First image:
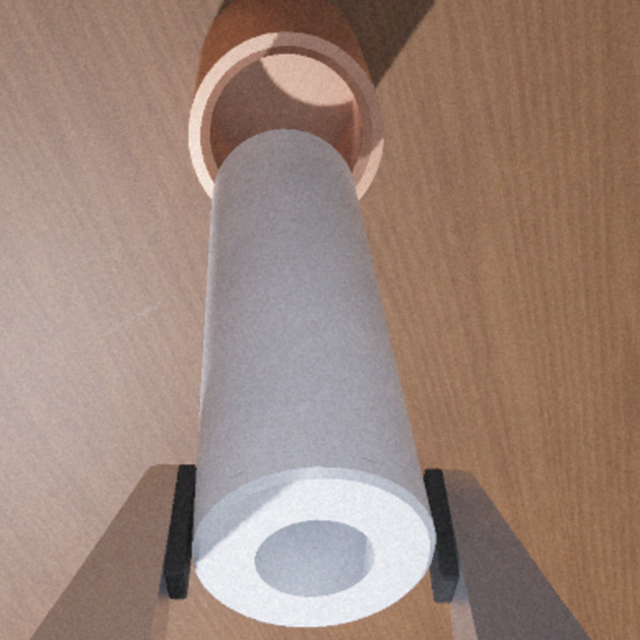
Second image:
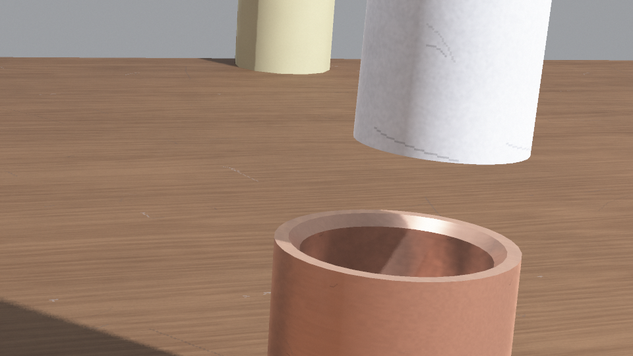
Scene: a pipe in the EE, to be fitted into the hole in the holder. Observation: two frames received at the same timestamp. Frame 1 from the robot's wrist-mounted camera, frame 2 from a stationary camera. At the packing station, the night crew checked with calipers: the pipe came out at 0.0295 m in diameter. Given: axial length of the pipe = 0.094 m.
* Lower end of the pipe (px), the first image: (284, 203)
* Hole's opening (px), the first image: (286, 141)
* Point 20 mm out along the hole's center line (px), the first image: (290, 179)
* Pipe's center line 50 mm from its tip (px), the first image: (296, 345)
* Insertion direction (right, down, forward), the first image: [-0.04, -0.69, 0.72]
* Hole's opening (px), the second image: (397, 242)
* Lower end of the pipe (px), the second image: (441, 143)
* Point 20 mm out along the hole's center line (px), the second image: (406, 127)
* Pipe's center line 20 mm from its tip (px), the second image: (455, 23)
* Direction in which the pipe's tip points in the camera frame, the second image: [-0.09, 0.97, 0.23]
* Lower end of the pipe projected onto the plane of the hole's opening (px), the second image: (432, 245)
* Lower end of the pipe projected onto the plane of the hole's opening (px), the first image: (281, 169)
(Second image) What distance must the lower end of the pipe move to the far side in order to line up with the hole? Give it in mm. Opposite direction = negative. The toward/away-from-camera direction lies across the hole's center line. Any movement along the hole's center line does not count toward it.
0.2
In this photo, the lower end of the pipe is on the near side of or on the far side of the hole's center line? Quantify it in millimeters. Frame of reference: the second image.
Near side, 0.2 mm
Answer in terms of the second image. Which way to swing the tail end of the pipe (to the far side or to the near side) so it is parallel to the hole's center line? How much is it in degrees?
Near side, 1°
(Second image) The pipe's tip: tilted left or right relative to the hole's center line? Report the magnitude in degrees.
Left, 2°
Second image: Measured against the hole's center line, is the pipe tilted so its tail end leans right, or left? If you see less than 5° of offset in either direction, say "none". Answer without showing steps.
none
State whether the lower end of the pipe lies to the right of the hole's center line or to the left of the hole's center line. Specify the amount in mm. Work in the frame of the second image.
Right, 5.9 mm
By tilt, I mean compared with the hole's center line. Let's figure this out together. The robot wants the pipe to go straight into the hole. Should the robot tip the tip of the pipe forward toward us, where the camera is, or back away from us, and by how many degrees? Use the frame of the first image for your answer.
Back away from us, 2 degrees.
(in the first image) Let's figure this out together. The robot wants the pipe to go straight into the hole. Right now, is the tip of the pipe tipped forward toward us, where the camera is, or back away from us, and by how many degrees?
Forward toward us, 2 degrees.
